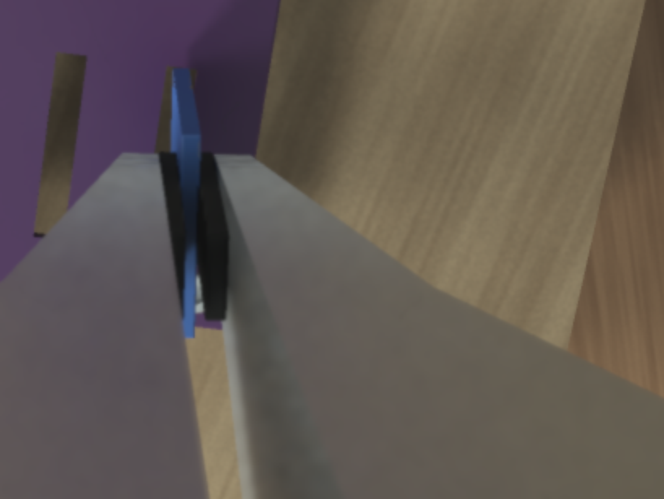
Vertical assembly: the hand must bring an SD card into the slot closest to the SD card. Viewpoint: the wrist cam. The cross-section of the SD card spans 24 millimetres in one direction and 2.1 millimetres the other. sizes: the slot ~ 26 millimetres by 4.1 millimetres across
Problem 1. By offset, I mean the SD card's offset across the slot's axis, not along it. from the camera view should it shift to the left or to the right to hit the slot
to the left

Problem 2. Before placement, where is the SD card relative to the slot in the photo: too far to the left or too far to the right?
It's too far to the right.

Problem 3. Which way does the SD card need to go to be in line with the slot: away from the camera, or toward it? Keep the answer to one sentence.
It needs to go away from the camera.

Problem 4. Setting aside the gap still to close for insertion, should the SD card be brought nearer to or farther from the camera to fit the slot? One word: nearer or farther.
farther

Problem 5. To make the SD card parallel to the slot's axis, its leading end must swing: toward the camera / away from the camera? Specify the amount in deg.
Toward, 1 degree

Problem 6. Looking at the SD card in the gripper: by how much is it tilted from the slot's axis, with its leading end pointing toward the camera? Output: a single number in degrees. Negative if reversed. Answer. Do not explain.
-1

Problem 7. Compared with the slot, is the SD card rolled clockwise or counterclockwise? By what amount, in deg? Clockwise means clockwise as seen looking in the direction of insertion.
Counterclockwise, 6 degrees

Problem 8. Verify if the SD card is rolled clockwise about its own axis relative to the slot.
No

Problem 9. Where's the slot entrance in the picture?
(168, 161)

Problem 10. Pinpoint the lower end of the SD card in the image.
(178, 156)

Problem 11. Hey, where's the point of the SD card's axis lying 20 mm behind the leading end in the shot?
(184, 204)

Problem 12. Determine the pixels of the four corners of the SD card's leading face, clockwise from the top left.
(172, 68), (188, 68), (184, 242), (168, 241)

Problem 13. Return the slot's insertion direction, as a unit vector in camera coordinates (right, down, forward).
[-0.01, -0.25, 0.97]

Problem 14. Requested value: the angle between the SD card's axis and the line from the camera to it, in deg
17 degrees

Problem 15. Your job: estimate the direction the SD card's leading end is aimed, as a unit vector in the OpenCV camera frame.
[0.00, -0.23, 0.97]

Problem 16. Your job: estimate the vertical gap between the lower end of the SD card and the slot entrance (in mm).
1.9 mm

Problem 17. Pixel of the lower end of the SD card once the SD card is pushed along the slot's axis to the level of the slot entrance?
(178, 151)
